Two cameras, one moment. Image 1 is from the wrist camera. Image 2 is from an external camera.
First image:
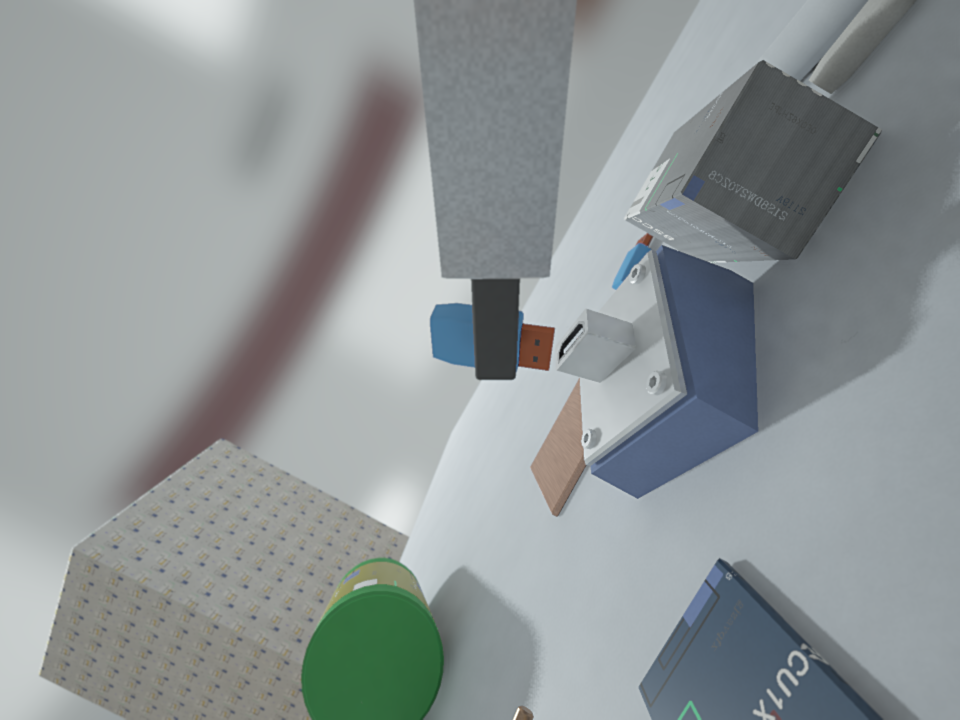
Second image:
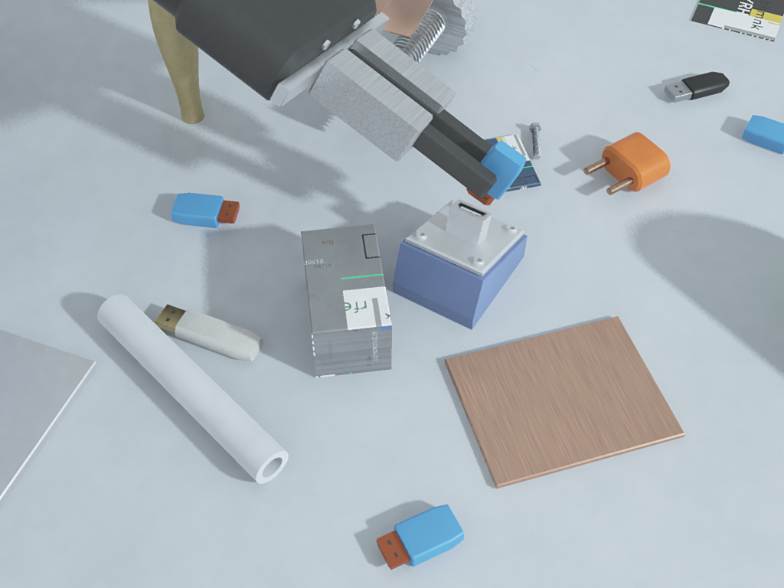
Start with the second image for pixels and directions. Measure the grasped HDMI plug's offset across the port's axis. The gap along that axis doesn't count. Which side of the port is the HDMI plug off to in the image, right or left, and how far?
Right, 2 mm

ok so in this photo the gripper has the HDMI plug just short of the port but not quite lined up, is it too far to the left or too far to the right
too far to the right

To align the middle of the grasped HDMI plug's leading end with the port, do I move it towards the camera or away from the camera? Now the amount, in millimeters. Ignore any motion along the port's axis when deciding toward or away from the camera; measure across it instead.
towards, 4 mm

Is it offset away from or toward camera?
Away

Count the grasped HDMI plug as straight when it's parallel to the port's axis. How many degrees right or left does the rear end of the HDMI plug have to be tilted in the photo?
17.4° left.

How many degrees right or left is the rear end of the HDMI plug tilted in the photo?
17.4° right.

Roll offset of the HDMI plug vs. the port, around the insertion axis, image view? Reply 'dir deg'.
ccw 8.0

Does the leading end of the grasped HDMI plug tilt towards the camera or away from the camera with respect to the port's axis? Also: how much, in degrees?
away, 14.6°

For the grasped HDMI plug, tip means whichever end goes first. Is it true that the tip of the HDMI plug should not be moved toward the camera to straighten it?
No
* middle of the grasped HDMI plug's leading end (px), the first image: (552, 347)
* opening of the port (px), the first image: (570, 340)
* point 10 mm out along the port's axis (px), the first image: (538, 330)
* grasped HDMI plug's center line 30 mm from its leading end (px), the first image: (447, 333)
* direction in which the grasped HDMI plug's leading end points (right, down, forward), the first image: [0.98, 0.14, -0.15]
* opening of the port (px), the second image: (471, 209)
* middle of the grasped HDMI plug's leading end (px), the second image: (477, 197)
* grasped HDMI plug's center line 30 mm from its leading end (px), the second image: (506, 158)
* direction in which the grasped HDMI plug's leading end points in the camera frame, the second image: [-0.38, 0.53, 0.76]
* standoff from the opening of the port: 5 mm
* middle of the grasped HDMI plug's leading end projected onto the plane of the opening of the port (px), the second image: (475, 206)
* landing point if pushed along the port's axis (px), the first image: (570, 353)
